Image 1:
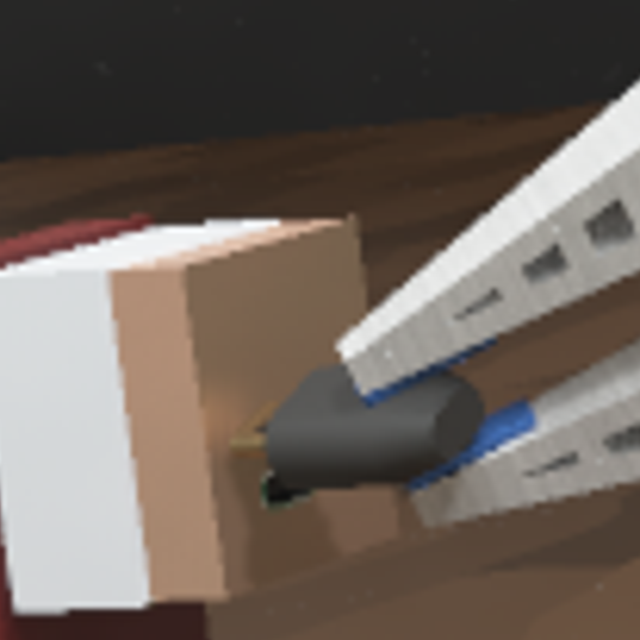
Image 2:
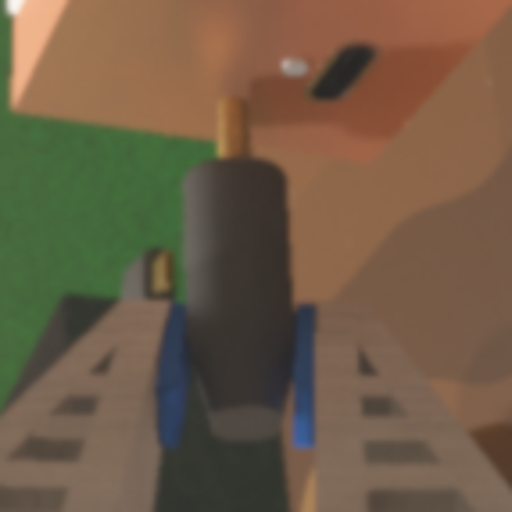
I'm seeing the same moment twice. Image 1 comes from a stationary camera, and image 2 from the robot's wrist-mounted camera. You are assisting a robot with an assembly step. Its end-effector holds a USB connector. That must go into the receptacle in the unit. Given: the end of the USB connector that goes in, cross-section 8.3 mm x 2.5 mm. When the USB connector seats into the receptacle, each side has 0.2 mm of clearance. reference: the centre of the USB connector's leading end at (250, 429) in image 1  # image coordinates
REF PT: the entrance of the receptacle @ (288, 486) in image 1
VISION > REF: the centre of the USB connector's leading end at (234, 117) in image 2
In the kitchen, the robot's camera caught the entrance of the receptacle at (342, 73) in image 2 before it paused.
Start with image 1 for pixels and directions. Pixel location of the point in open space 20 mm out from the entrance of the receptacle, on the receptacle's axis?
(448, 478)
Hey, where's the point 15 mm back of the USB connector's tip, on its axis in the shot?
(366, 425)
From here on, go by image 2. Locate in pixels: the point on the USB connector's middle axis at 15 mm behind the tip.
(240, 283)
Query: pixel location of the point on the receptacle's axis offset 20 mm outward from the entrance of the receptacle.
(364, 293)
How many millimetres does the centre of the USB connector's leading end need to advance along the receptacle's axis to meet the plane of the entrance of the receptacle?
1 mm
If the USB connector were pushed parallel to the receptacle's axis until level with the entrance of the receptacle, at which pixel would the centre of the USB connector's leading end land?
(233, 103)
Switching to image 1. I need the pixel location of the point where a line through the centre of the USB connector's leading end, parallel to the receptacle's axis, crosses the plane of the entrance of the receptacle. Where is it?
(240, 430)
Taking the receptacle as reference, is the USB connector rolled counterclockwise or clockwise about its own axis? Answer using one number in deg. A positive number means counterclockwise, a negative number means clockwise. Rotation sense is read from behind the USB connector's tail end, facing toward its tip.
23.8
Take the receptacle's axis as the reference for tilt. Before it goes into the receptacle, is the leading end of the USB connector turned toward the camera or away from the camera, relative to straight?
away
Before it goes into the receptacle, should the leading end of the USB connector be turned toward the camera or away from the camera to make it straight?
toward
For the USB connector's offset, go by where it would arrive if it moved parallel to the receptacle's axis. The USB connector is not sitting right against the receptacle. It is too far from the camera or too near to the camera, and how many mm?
Too near to the camera, by 8 mm.
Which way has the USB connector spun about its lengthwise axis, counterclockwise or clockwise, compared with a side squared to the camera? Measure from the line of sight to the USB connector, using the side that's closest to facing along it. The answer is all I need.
counterclockwise
